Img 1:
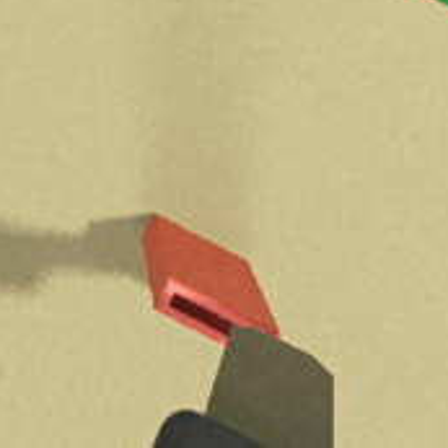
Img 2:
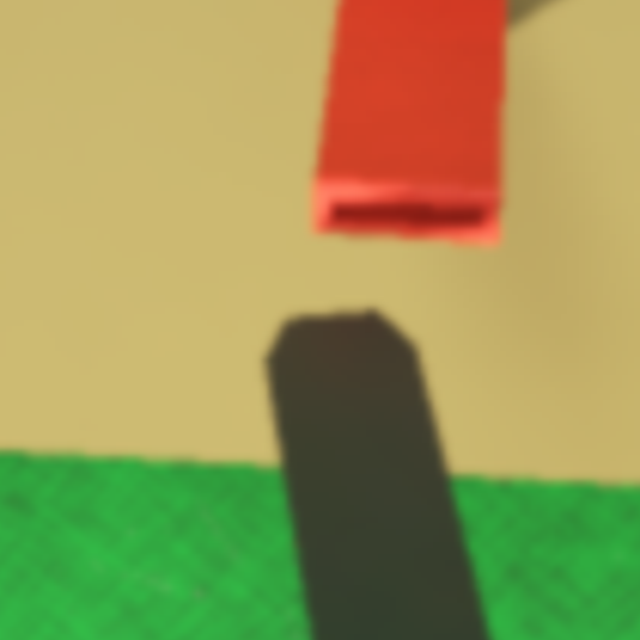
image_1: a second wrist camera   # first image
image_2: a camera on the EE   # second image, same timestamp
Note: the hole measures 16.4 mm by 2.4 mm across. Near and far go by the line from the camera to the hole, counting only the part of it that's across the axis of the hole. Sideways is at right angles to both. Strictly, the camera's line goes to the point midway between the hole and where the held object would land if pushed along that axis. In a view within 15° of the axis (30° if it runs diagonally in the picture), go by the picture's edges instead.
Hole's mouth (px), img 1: (217, 323)
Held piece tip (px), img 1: (282, 343)
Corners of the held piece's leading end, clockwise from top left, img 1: (253, 326), (313, 355), (311, 360), (251, 331)
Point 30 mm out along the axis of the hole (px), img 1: (237, 385)
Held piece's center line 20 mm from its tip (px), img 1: (277, 375)
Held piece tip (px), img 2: (332, 315)
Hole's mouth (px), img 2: (407, 214)
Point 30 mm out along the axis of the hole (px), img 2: (395, 376)
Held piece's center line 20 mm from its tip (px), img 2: (355, 427)
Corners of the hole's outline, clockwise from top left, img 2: (328, 198), (486, 207), (485, 230), (329, 221)
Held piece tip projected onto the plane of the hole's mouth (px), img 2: (339, 251)
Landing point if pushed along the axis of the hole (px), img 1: (271, 319)
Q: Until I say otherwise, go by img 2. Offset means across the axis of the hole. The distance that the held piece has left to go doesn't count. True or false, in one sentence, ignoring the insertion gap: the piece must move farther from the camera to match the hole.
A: False, it must not move farther from the camera.
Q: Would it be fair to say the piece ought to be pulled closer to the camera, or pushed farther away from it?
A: pulled
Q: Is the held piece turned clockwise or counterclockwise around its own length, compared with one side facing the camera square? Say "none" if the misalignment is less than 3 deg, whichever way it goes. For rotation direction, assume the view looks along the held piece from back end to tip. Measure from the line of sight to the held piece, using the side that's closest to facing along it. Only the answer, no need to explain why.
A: Clockwise
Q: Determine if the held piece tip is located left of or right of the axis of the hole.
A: Left
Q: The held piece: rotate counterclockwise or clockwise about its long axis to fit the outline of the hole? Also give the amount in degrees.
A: 3 deg clockwise
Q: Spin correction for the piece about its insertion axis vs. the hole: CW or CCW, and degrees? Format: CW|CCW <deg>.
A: CW 3
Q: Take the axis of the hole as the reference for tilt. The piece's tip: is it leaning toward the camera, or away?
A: away
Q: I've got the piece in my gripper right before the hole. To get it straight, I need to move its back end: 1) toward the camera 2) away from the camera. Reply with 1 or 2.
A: 2
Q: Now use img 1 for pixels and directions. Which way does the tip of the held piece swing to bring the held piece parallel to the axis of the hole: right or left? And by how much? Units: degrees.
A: 7 deg left
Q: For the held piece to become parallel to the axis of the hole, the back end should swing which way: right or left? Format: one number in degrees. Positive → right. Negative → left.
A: 7
